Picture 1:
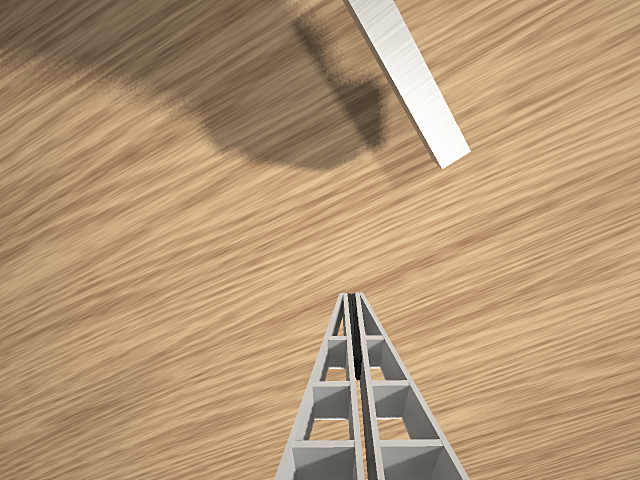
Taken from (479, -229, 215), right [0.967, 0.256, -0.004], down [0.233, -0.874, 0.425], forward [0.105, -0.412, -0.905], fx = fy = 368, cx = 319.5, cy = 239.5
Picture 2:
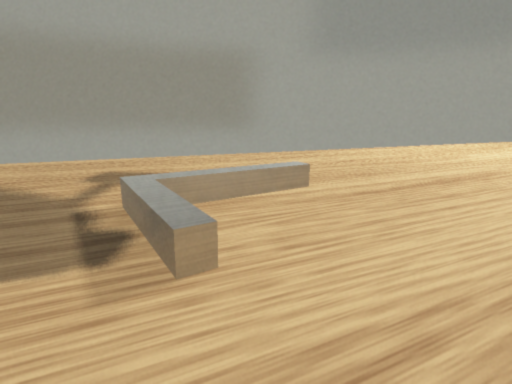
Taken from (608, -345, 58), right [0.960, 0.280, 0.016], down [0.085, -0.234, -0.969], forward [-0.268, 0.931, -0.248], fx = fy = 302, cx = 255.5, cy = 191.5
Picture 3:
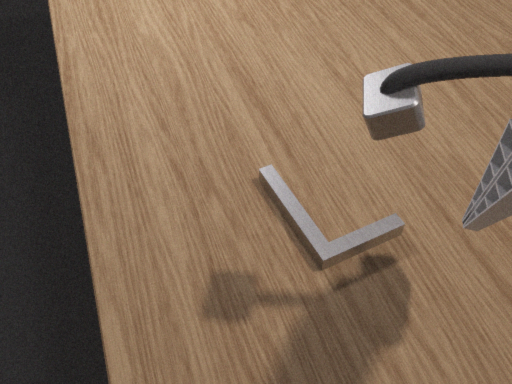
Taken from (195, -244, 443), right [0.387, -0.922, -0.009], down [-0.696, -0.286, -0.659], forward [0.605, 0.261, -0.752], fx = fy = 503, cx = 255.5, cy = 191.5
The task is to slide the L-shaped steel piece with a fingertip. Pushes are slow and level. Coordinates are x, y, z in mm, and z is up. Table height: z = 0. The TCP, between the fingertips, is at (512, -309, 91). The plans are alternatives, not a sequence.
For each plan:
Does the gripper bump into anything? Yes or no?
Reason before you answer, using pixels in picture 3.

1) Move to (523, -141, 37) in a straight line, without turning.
Path of the gripper's tip: (469, 225) to (290, 201)
Height above the table: 91 mm to 37 mm
Nothing is in the way.
Answer: No

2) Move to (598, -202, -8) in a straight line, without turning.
Path of the gripper's tip: (469, 225) to (359, 195)
Height above the table: 91 mm to -8 mm
After 153 mm, a finger hits the table at (372, 200).
Answer: Yes
